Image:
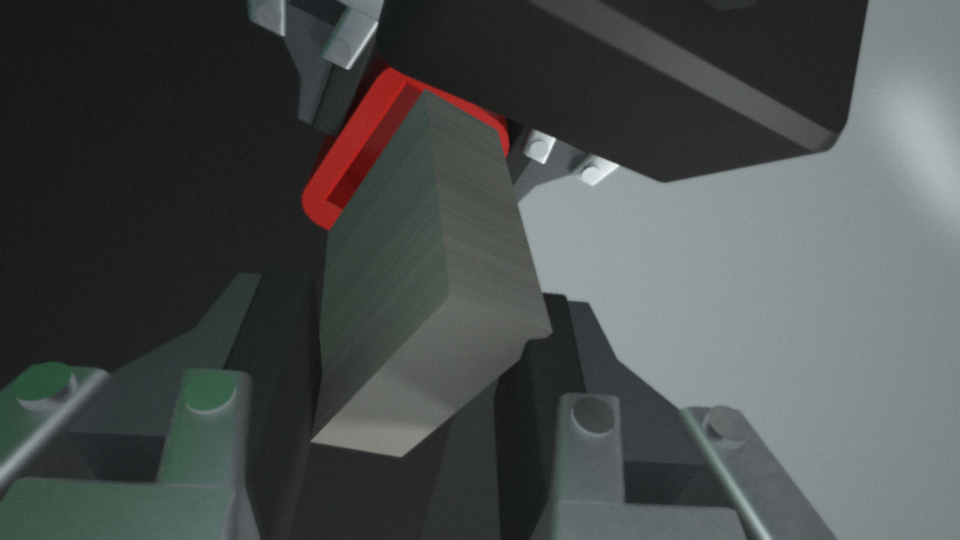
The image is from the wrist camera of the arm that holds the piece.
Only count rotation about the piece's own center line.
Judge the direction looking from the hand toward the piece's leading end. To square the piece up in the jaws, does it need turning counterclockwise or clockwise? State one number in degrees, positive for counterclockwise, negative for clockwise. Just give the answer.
28
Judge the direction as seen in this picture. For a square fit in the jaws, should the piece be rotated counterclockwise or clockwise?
counterclockwise
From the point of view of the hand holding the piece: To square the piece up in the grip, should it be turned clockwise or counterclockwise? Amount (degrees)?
counterclockwise, 28°
